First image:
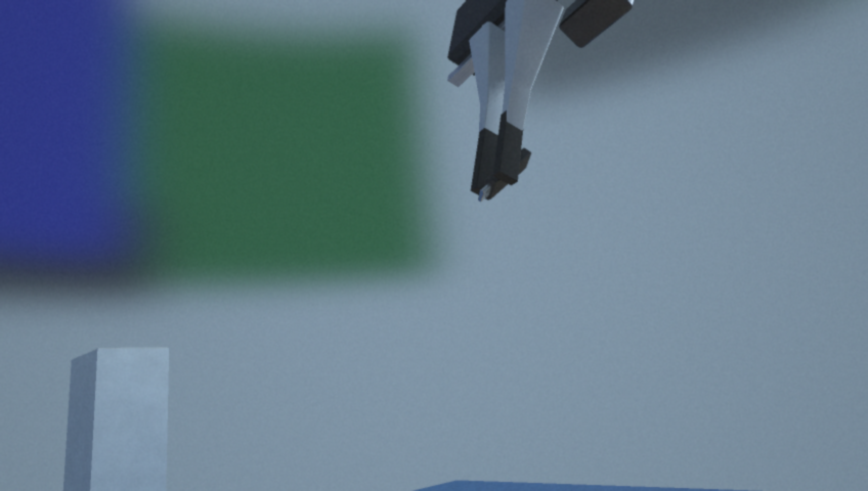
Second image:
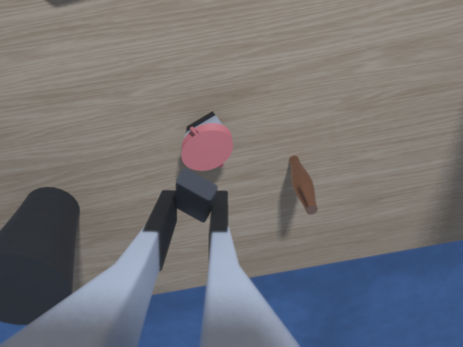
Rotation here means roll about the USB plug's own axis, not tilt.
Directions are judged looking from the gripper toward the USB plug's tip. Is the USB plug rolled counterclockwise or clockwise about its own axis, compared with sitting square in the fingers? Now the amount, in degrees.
clockwise, 27.9 degrees
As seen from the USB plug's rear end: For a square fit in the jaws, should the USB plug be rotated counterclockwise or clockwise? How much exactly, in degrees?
counterclockwise, 27.9 degrees
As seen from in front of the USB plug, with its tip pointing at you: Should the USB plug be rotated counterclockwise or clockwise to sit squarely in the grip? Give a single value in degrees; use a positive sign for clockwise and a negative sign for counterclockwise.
27.9
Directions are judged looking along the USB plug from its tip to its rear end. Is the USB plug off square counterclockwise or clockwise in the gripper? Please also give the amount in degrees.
counterclockwise, 27.9 degrees
